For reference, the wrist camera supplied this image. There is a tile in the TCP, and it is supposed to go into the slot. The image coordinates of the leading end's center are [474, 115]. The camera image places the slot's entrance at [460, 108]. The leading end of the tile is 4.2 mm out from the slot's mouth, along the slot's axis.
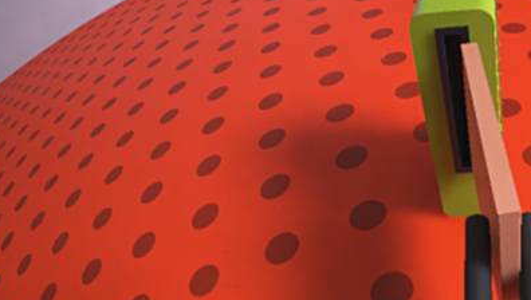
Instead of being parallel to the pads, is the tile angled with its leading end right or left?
left

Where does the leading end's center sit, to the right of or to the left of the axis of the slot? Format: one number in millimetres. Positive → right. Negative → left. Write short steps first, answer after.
Leading end at [474, 115], slot at [460, 108]
Gap along the axis ≈ 4.2 mm
Pushed straight in, it lands at [474, 108]
Its miss has a component of 13.9 px right
Scale that way ≈ 2.92 px/mm
Offset = 13.9 / 2.92 = 4.8 mm
Answer: 4.8

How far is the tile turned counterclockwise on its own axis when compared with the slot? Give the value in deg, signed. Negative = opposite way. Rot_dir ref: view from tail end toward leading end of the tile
-1

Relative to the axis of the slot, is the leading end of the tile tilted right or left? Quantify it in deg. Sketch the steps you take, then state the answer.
Leading end at [474, 115]
50 mm back along its center line: [499, 233]
If it were straight, that would be at [472, 232]
The difference has a component of 27.8 px right
At about 3.78 px/mm, that's 27.8 / 3.78 = 7.4 mm
Its tail end leans asin(7.4 / 50) = 9° that way, so its leading end points left
Answer: left, 9°
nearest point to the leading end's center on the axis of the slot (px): [460, 116]
